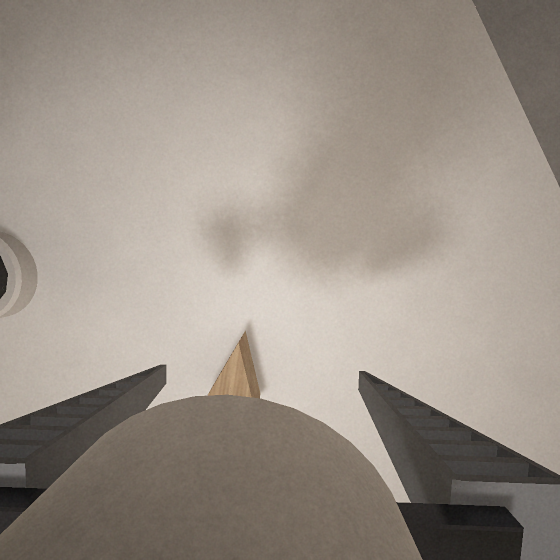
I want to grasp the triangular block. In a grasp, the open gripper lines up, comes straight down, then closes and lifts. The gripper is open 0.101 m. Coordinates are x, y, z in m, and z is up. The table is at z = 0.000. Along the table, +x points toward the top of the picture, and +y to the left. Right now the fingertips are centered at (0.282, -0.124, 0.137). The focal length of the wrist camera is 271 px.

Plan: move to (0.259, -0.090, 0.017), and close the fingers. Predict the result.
It's held firmly, and lifts cleanly.

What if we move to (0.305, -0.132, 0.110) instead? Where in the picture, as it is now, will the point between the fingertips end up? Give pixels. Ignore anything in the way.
(277, 321)

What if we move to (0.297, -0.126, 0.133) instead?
(265, 347)
